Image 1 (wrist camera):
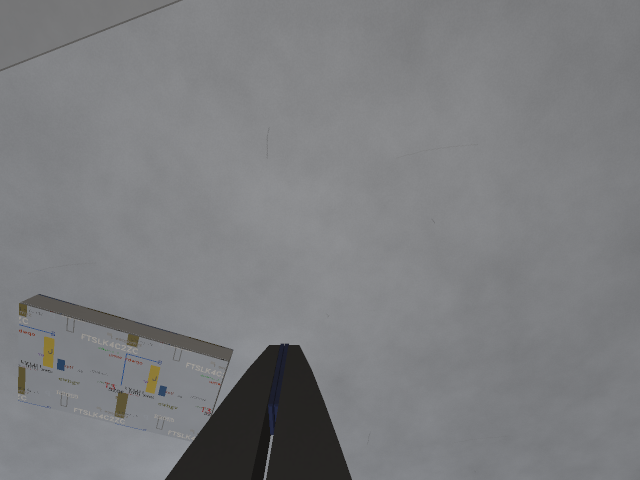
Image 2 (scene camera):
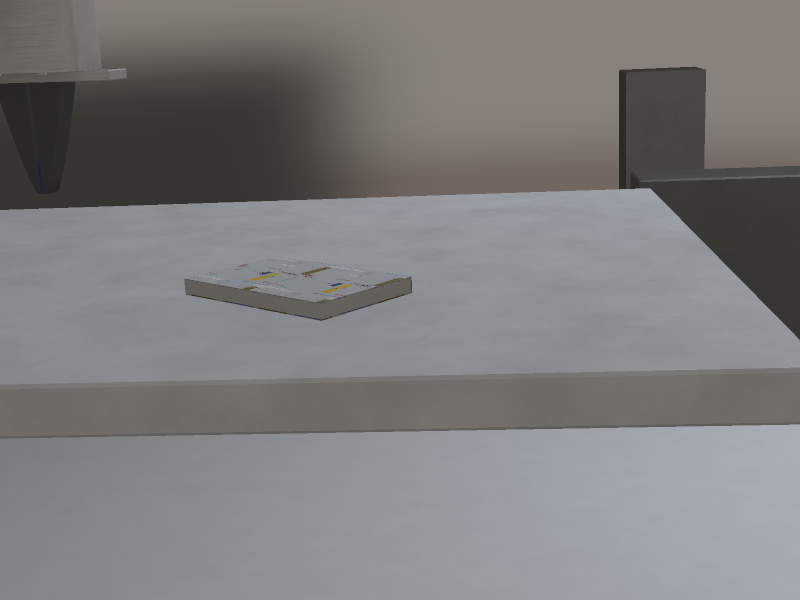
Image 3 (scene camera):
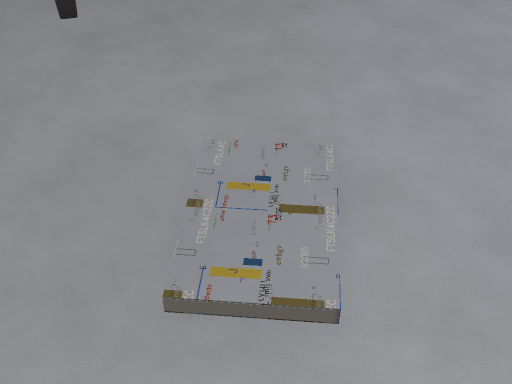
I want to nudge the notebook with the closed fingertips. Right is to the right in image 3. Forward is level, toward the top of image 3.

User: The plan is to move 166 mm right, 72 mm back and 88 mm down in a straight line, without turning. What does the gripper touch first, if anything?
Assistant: The notebook
